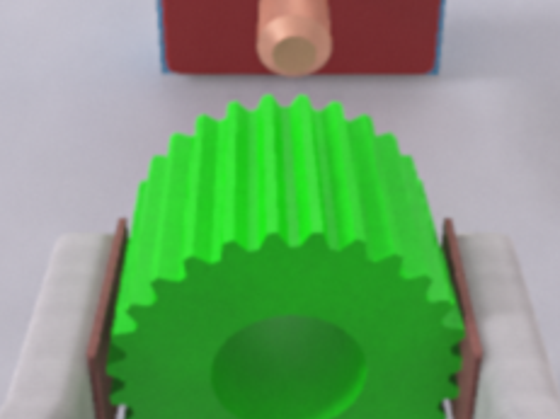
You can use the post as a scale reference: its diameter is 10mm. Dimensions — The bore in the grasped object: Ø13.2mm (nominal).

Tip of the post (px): x=294, y=54
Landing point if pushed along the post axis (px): x=282, y=59
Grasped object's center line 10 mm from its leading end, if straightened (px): x=280, y=297
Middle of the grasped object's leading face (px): x=281, y=217
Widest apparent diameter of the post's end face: 45 px
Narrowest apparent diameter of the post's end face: 37 px

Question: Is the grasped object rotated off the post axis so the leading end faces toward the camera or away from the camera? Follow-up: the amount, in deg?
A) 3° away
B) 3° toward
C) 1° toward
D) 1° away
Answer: A
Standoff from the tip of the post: 28 mm

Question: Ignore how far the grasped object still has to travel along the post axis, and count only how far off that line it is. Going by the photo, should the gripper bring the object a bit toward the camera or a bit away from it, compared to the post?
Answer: A bit toward the camera, 1 mm.

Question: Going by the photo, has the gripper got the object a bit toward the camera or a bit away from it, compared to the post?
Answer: A bit away from the camera, 1 mm.

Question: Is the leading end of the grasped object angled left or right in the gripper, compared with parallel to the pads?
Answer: Left
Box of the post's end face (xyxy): [272, 36, 316, 73]

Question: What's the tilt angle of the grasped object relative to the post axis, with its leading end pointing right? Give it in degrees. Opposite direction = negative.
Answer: -2
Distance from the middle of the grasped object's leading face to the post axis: 2 mm
